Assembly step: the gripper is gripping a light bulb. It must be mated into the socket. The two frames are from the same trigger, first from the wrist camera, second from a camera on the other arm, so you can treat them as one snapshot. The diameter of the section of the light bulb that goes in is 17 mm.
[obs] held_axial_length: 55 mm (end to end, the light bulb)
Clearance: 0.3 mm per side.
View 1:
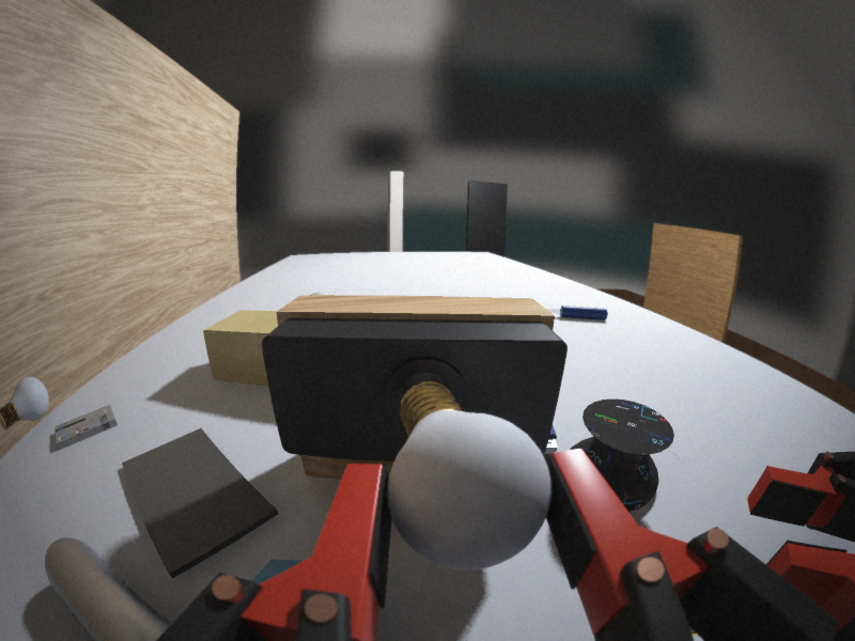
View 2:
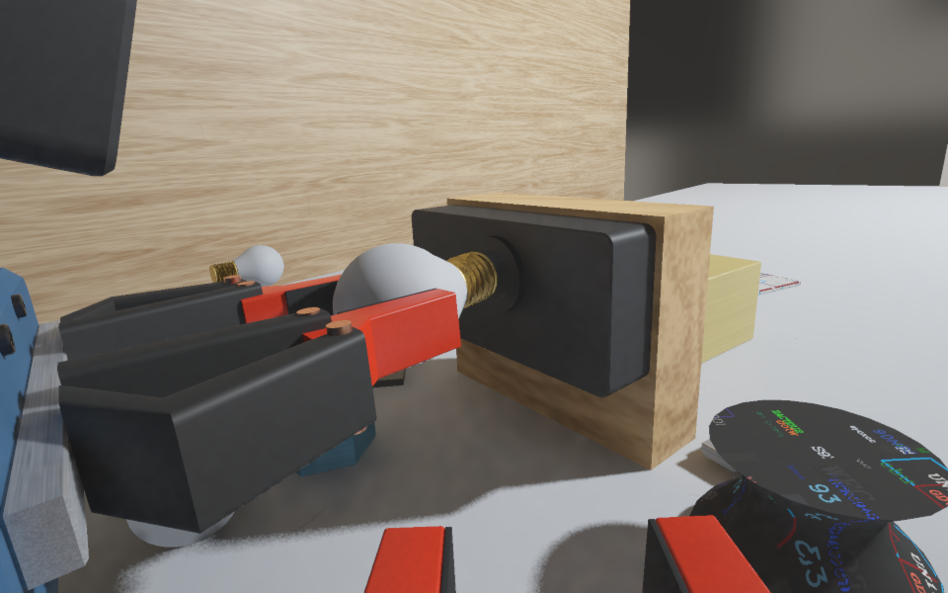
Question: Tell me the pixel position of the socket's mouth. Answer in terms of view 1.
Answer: (425, 396)
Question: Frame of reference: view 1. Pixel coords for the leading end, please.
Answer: (425, 403)
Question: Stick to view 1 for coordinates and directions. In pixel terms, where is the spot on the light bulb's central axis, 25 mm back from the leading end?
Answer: (451, 455)
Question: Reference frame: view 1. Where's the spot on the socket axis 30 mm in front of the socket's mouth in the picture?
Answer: (427, 456)
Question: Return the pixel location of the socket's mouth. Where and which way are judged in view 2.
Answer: (493, 275)
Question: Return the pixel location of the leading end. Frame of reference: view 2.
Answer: (478, 275)
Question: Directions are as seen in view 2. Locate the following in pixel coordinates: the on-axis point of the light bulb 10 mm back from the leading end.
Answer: (460, 282)
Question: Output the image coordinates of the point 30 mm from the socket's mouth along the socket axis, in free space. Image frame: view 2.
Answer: (419, 293)
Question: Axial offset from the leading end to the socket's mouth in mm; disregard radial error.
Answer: 6.3 mm
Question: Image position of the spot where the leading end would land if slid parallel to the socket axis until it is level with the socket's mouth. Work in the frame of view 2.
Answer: (492, 271)
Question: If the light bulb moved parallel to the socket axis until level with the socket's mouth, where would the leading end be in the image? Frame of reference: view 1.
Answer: (425, 393)
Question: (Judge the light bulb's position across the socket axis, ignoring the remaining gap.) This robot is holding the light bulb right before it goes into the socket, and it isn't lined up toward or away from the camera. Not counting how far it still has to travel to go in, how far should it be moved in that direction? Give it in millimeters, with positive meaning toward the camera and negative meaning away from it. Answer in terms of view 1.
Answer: -1.2 mm
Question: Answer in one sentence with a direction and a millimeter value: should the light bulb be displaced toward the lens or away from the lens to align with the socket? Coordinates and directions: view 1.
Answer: It should be displaced 1.2 mm away from the lens.
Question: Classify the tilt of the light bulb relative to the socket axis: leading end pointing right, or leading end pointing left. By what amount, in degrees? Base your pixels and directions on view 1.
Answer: 13.6° left
